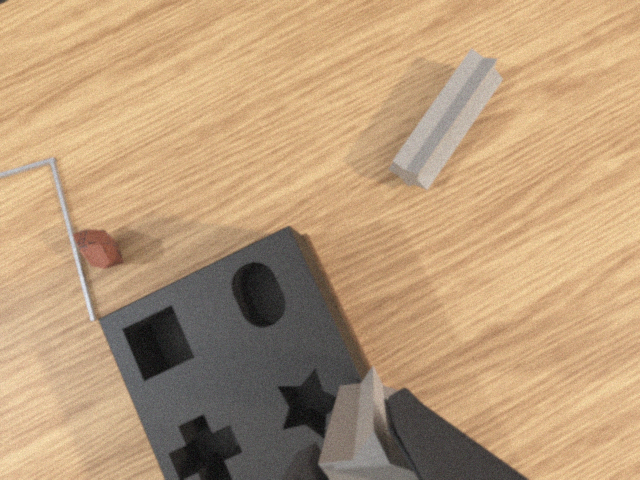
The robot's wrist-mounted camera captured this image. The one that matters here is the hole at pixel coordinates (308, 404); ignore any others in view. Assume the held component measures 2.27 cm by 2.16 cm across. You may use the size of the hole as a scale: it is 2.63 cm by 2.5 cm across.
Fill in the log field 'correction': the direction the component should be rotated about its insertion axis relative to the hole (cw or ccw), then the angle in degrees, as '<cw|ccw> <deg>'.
cw 7
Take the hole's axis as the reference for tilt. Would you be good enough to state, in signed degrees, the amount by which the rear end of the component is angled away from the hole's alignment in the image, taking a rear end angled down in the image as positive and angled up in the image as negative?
+2°
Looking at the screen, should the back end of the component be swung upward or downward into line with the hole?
upward
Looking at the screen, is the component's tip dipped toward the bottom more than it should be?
No
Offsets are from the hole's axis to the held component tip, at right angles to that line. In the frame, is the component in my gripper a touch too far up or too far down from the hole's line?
up
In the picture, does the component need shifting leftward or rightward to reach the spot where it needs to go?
It needs shifting leftward.
